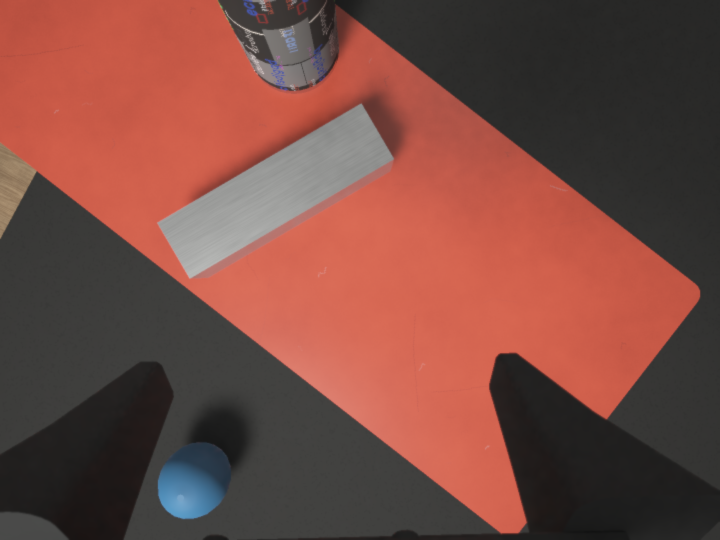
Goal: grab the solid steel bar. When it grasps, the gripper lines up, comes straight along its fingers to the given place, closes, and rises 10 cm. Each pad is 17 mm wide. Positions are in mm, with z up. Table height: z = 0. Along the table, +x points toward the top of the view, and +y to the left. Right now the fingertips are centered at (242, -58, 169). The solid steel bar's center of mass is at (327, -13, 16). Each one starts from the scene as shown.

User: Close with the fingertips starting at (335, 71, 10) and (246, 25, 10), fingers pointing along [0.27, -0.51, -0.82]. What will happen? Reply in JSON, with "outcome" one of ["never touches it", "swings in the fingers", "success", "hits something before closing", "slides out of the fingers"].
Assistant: {"outcome": "swings in the fingers"}

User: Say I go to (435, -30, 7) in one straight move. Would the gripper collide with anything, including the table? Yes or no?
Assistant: Yes
